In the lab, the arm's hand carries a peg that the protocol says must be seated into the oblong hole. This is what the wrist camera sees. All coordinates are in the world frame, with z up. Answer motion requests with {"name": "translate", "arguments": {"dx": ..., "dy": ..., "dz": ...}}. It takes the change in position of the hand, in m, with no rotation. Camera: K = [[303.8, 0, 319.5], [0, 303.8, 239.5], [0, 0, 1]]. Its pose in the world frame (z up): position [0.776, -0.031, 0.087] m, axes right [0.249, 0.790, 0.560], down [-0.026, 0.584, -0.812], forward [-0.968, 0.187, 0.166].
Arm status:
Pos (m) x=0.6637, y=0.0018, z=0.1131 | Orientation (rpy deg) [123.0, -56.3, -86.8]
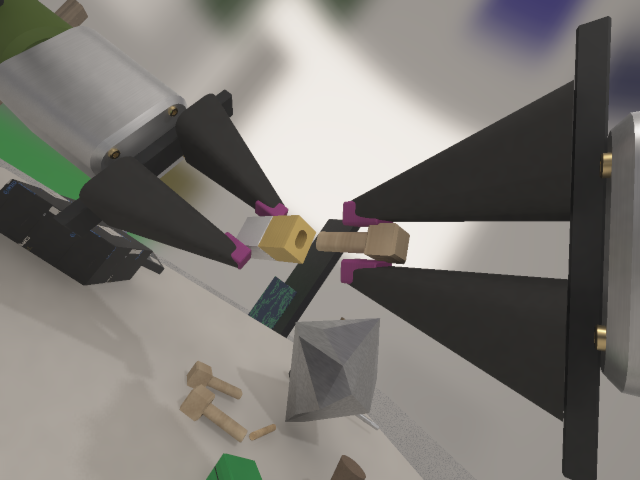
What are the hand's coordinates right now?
x=0.6637, y=0.0018, z=0.1131

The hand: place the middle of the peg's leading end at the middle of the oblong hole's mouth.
{"name": "translate", "arguments": {"dx": -0.0128, "dy": -0.0052, "dz": -0.0024}}
